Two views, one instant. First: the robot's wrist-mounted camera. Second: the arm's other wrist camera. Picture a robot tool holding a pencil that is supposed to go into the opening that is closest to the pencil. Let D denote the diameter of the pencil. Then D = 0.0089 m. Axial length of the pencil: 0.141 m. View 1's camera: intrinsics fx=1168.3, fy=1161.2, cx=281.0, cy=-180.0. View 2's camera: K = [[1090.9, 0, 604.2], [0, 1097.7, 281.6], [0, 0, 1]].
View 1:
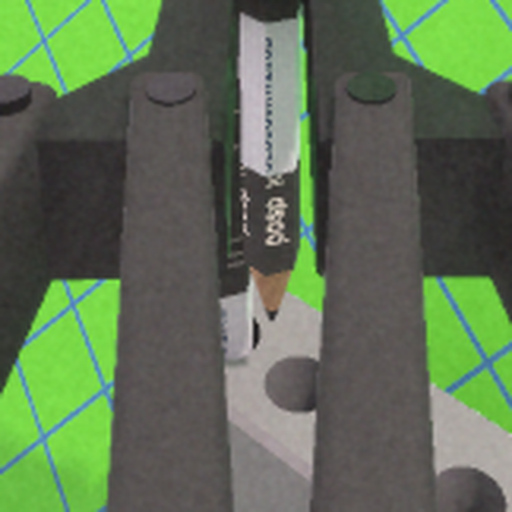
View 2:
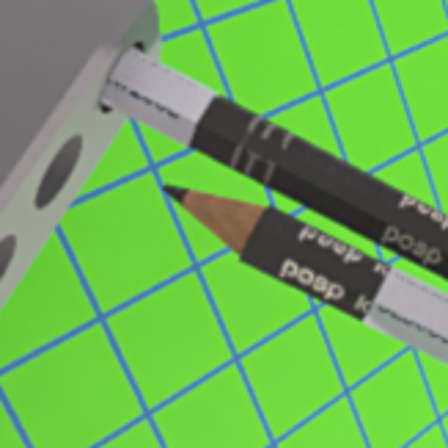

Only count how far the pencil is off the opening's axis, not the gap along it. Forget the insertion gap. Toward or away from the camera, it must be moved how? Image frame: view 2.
Away from the camera
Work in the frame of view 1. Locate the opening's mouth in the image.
(299, 383)
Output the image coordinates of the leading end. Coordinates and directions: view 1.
(271, 319)
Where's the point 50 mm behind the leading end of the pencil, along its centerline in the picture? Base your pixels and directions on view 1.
(271, 43)
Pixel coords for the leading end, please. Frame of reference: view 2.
(163, 186)
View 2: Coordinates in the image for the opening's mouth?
(59, 171)
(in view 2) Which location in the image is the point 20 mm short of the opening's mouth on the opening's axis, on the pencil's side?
(204, 244)
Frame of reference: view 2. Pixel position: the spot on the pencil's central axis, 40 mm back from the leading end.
(438, 324)
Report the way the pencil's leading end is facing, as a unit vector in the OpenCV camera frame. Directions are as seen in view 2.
[-0.87, -0.46, -0.19]
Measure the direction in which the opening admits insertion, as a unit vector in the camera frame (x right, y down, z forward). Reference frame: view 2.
[-0.87, -0.46, -0.20]
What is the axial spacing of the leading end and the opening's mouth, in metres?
0.012 m
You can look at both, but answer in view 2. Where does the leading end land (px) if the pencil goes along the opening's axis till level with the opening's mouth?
(74, 141)
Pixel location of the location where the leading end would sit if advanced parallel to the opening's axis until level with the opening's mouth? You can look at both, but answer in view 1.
(271, 378)
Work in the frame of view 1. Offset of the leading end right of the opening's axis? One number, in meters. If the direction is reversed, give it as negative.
-0.004
